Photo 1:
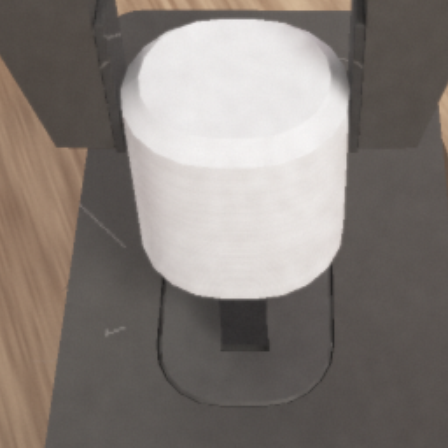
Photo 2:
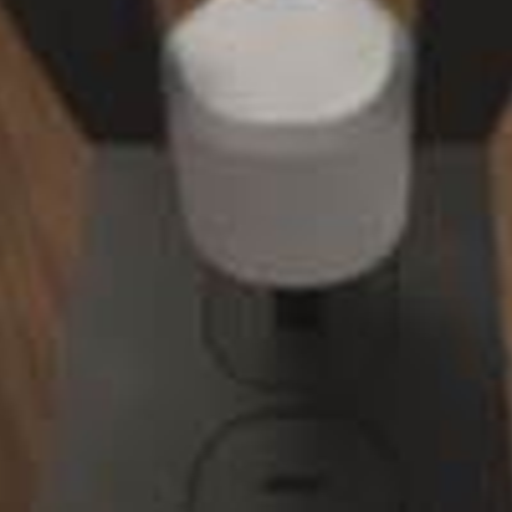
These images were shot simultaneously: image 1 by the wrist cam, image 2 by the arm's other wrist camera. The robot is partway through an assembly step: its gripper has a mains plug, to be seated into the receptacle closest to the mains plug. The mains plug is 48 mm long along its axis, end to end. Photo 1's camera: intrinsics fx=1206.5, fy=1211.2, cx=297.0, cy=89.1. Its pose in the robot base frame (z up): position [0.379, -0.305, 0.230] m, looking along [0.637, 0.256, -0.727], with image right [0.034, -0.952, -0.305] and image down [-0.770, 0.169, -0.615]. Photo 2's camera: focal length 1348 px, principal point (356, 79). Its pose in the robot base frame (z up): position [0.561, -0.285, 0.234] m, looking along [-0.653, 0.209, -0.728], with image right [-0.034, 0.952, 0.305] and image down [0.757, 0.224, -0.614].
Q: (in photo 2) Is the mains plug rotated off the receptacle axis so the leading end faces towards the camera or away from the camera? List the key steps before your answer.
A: If it were straight, the mains plug would be seen about 32° from end-on
It's seen about 30° from end-on
Its rear end leans 32 - 30 = 2° towards the camera, so its leading end points away from the camera
=> away

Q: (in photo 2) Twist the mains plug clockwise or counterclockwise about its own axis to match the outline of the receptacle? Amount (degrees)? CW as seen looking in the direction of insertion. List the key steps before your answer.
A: Across its leading end, its midline runs from (278, 280) to (326, 280)
Matched to the receptacle, that would run from (278, 280) to (326, 280)
So it's rolled about 0°
=> 0°

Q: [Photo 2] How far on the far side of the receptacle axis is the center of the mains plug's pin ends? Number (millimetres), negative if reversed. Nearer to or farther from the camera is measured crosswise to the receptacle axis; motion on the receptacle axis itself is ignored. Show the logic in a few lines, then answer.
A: Photo 2: leading end at (302, 280), receptacle at (302, 281)
Photo 1: leading end at (246, 303), receptacle at (246, 305)
Let g be the gap along the axis, d the offset away from photo 2's camera, and s the offset to the right in photo 2
s ≈ 0.0 mm
In photo 2 it looks 0.2 mm out along the axis: 0.53 g + 0.85 d = 0.2
In photo 1 it looks 0.3 mm out along the axis: 0.5 g - 0.86 d + 0.01 s = 0.3
Solving: g = 0.5 mm, d = -0.1 mm
=> -0.1
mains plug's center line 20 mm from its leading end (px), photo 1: (242, 220)
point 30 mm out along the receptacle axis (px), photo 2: (294, 143)
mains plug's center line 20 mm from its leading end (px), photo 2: (296, 197)
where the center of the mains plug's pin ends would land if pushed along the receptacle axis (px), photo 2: (302, 282)
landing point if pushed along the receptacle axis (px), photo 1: (246, 304)
